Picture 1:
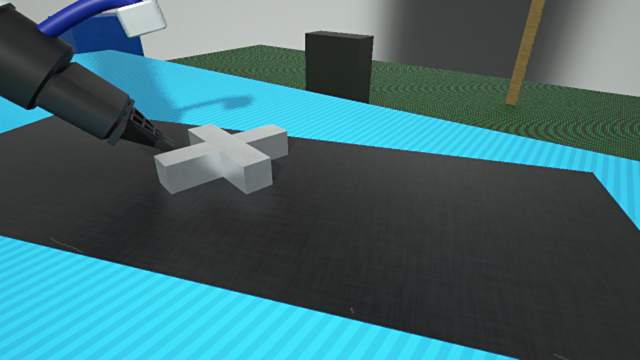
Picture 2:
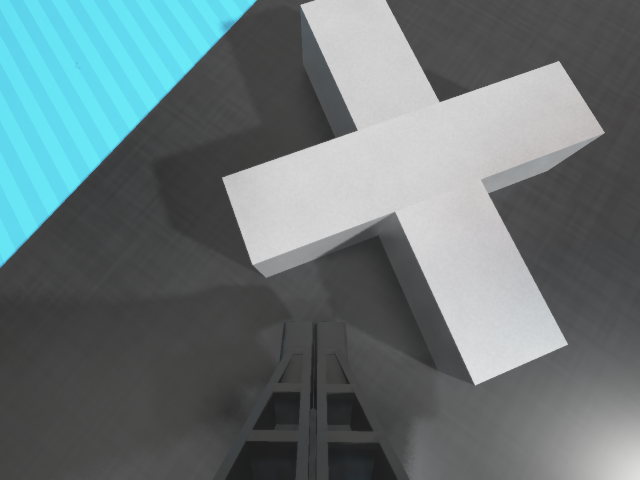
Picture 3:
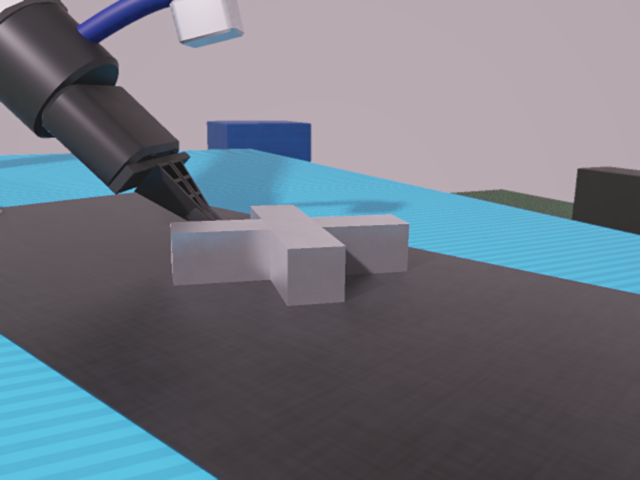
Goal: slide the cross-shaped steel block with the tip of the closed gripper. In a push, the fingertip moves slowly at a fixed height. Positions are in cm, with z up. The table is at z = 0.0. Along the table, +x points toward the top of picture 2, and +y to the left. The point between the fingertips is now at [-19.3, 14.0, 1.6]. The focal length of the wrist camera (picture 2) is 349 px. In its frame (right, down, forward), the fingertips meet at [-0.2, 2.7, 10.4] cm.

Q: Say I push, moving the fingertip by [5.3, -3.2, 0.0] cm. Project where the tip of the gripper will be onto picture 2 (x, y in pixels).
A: [410, 167]

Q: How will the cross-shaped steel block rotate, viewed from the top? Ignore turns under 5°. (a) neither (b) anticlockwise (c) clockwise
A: a

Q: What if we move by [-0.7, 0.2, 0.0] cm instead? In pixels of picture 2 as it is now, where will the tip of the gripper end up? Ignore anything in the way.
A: [307, 356]

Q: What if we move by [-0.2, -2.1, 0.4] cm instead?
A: [387, 338]

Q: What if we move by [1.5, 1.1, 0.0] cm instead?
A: [279, 282]
